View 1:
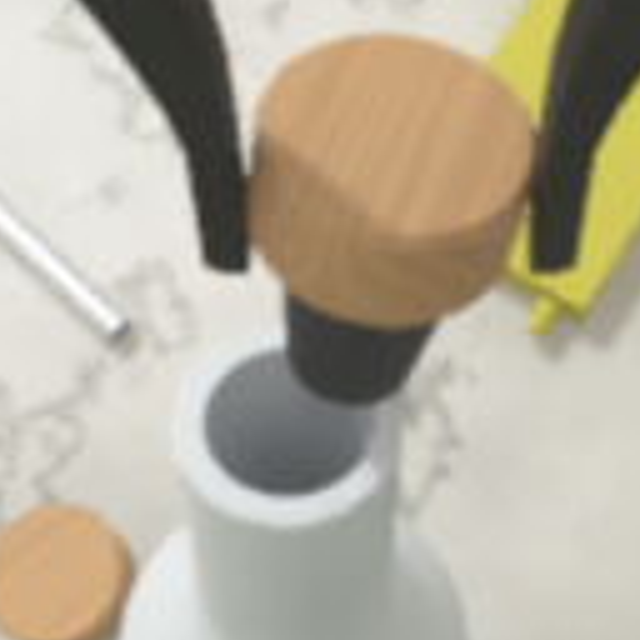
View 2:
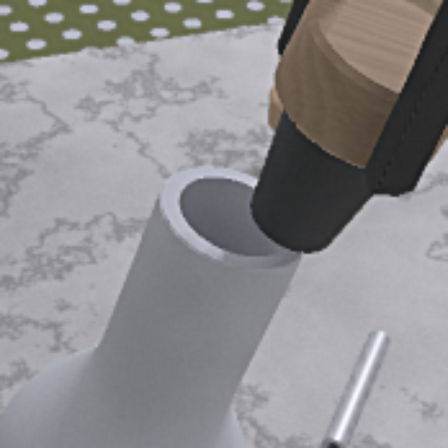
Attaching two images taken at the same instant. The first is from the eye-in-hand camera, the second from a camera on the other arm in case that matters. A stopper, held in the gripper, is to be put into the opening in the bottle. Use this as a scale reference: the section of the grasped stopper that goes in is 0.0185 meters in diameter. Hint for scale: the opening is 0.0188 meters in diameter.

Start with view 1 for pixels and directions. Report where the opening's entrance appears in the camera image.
(289, 419)
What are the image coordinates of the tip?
(350, 350)
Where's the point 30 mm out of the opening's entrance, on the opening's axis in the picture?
(285, 251)
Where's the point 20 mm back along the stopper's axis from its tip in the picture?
(375, 237)
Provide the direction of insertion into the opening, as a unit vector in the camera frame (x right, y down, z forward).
[-0.04, 0.63, 0.77]
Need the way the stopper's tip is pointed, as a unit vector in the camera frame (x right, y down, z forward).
[-0.14, 0.63, 0.77]
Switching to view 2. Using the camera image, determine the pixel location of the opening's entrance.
(235, 215)
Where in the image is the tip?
(292, 218)
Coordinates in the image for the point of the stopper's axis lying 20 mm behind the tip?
(346, 125)
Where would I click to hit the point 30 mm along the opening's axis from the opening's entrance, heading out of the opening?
(303, 61)
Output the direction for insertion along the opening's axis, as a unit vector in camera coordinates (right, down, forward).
[-0.34, 0.78, 0.53]
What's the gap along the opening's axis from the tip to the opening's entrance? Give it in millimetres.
5.4 mm
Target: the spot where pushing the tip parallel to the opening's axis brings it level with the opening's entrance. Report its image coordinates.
(280, 243)
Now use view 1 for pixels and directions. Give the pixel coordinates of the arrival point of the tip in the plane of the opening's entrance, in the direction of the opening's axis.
(349, 377)
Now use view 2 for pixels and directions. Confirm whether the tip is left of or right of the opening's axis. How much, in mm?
8.3 mm right
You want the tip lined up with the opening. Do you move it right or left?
Left
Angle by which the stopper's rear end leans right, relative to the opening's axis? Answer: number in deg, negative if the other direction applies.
4
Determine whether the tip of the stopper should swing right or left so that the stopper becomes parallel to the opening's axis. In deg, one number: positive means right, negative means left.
4
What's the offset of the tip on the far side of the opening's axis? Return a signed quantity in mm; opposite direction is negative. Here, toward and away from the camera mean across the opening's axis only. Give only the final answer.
-1.8
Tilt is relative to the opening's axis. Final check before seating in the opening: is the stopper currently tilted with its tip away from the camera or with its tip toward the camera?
It is tilted with its tip 5° away from the camera.
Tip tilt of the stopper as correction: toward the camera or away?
As correction, the tip should be tilted 5° toward the camera.
